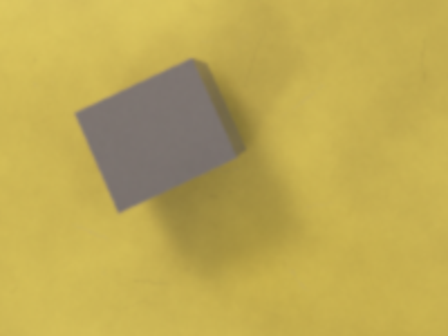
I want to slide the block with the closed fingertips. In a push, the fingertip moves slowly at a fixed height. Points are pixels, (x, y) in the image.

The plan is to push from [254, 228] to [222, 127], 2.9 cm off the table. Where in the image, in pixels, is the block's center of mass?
[166, 132]

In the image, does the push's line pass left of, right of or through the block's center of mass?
Right of it

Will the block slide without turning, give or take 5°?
No.
